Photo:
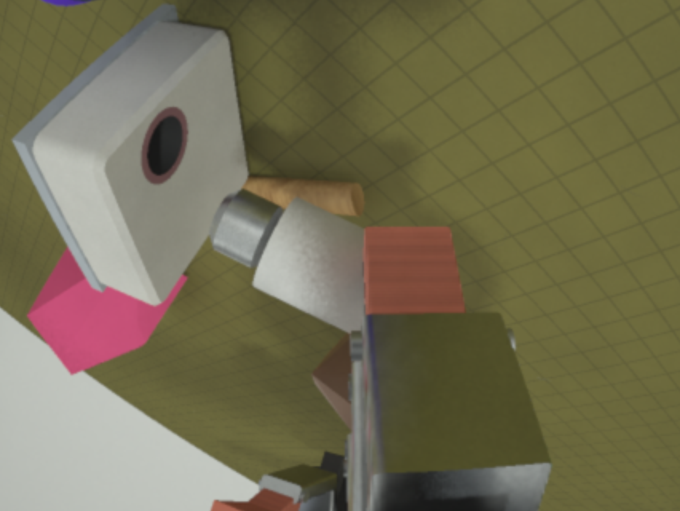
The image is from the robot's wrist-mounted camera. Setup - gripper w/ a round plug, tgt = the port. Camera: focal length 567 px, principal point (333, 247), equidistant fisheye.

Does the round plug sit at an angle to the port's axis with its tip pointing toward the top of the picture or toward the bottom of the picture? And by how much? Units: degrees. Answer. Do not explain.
Up, 8°

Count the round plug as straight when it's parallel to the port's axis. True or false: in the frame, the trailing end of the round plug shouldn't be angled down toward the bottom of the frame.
True

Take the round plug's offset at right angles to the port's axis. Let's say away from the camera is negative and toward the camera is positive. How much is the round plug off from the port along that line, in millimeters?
+10 mm

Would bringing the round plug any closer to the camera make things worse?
Yes

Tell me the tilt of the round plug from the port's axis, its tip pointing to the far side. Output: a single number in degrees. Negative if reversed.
-11

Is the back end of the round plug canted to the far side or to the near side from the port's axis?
Far side

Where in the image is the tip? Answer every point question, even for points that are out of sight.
(220, 215)

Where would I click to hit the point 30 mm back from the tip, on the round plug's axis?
(340, 273)

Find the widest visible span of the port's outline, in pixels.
61 px

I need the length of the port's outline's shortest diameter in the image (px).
32 px

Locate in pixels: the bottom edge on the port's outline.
(156, 175)

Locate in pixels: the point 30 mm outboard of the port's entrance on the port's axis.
(266, 174)

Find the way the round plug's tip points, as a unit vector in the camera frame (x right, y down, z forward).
[-0.90, -0.43, 0.03]

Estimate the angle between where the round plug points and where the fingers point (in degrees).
69°

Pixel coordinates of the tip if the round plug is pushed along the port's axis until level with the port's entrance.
(130, 185)
